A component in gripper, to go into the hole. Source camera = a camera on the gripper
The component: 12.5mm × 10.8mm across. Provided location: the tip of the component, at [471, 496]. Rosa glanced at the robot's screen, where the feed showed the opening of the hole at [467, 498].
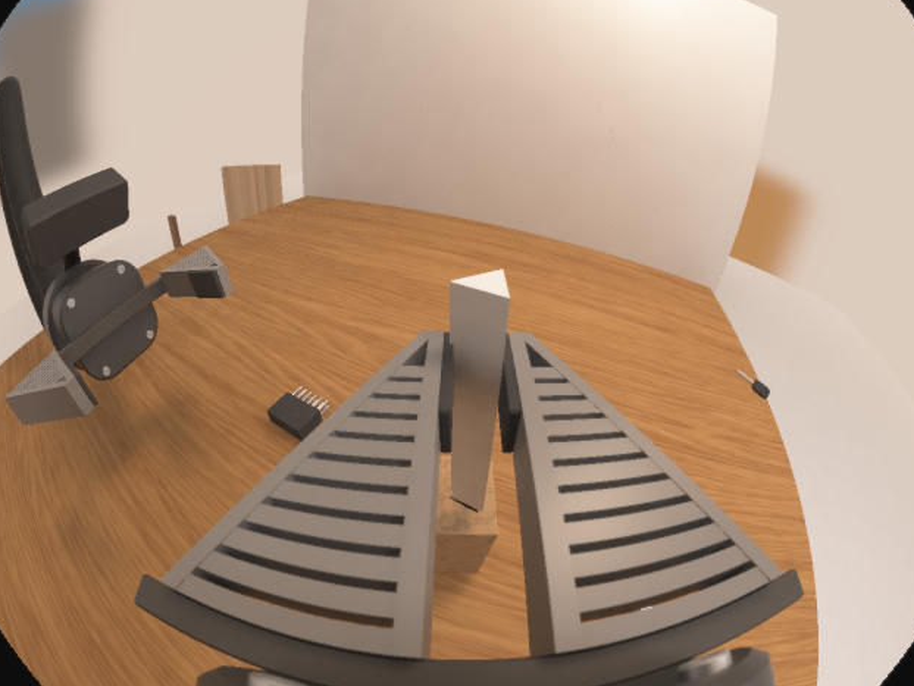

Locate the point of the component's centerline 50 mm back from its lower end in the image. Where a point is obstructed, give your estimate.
[479, 401]

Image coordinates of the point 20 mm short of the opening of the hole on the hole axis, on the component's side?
[474, 472]

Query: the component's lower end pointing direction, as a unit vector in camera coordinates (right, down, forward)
[-0.01, 0.83, 0.56]

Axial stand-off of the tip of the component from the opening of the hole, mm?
10.4 mm

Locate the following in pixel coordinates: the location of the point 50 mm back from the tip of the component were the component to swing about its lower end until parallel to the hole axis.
[495, 403]

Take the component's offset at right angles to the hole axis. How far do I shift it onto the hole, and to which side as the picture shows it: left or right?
1.4 mm to the left

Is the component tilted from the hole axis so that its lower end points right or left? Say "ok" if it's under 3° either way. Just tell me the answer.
right

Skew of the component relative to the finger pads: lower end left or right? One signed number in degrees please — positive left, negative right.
0

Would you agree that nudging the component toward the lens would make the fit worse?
Yes
